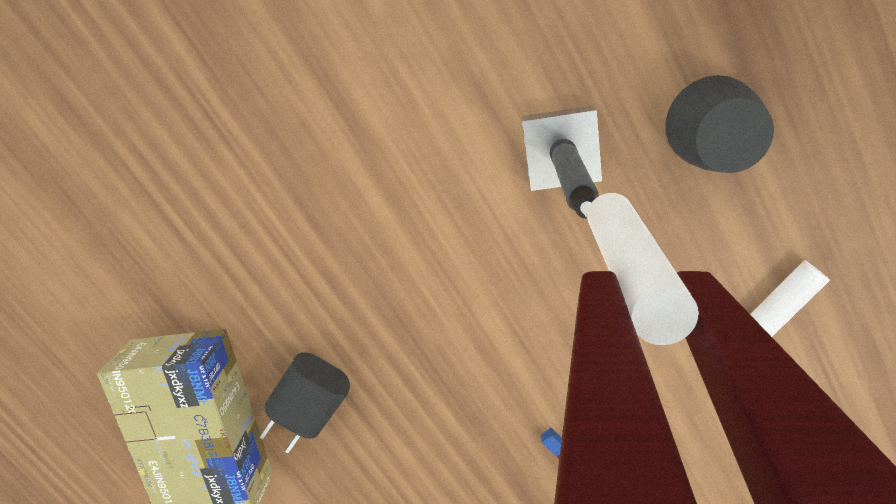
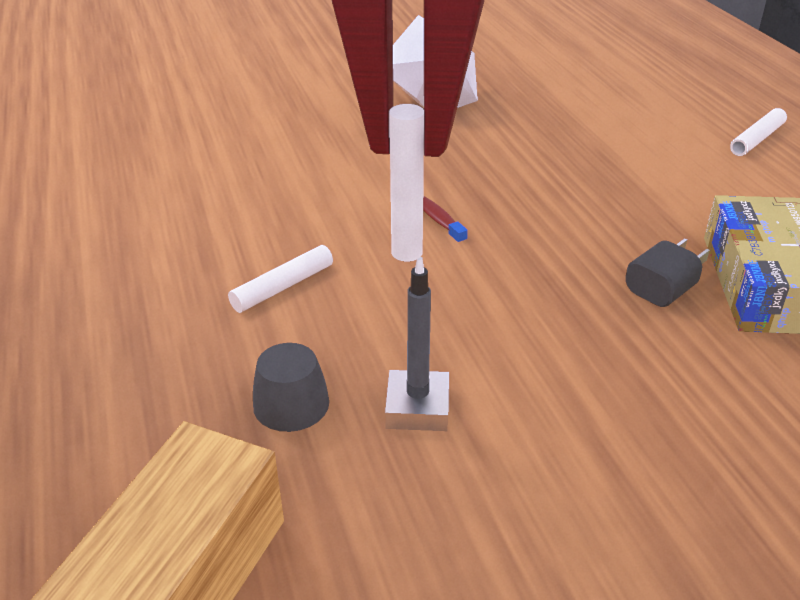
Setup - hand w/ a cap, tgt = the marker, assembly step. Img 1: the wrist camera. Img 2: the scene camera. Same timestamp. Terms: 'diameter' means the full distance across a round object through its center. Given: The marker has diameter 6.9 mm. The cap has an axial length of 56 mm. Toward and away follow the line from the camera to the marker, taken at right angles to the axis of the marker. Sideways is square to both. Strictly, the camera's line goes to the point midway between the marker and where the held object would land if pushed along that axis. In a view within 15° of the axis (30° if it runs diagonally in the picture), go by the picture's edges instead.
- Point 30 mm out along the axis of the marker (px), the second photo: (420, 187)
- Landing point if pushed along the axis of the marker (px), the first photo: (608, 210)
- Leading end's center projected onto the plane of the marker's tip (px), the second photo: (407, 258)
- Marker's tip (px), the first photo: (589, 214)
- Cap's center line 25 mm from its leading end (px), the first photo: (629, 250)
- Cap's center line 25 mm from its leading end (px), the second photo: (406, 194)
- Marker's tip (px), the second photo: (419, 258)
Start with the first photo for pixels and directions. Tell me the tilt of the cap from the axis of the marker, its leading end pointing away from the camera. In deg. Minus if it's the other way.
+1
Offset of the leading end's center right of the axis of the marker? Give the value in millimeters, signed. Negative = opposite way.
+5
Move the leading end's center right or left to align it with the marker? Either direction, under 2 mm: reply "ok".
Left
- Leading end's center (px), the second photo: (407, 252)
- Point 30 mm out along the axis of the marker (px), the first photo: (609, 260)
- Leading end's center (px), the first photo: (609, 214)
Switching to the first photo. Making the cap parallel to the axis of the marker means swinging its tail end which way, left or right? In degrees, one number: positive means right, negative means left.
0
